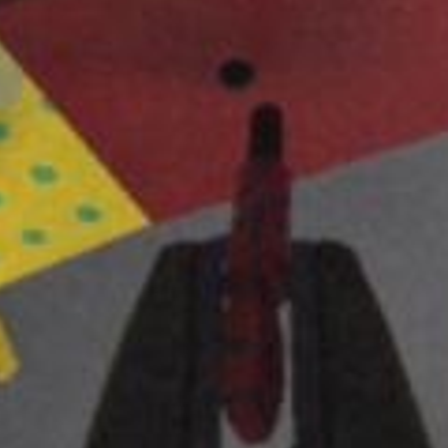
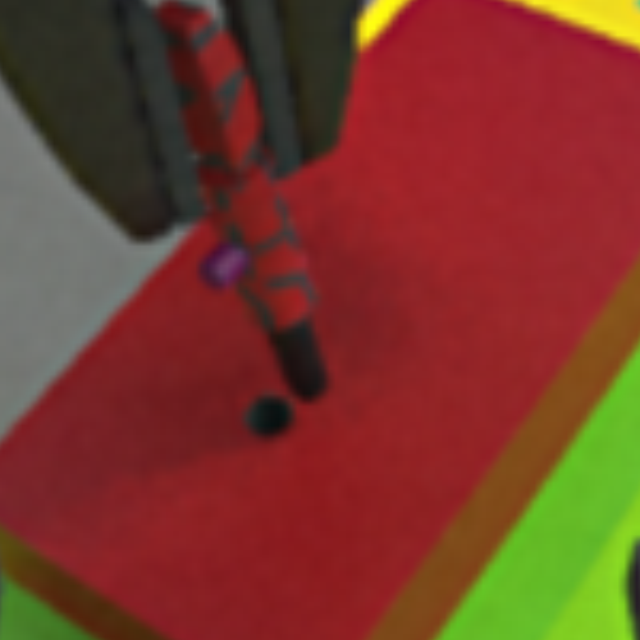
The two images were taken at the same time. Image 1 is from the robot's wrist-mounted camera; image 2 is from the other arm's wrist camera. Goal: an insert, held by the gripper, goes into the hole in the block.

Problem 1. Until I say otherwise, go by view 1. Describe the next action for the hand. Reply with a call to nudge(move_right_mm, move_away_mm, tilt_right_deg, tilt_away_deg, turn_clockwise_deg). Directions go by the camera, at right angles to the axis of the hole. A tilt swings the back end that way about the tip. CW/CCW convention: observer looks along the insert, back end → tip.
nudge(-3.4, -2.0, 3, 7, 0)
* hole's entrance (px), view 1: [236, 74]
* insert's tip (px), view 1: [267, 115]
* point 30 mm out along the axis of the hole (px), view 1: [232, 308]
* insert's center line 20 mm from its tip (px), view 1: [259, 250]
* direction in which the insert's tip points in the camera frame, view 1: [0.04, -0.55, 0.83]
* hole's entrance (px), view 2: [269, 415]
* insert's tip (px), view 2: [309, 385]
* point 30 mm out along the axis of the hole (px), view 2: [209, 179]
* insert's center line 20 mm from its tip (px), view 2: [248, 214]
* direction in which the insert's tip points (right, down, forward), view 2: [0.22, 0.68, 0.70]
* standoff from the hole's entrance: 4.3 mm
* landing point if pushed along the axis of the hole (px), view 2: [315, 414]
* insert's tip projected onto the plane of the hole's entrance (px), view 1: [266, 87]

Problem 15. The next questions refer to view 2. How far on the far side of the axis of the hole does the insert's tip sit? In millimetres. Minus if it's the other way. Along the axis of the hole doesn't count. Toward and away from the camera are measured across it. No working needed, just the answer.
-0.9
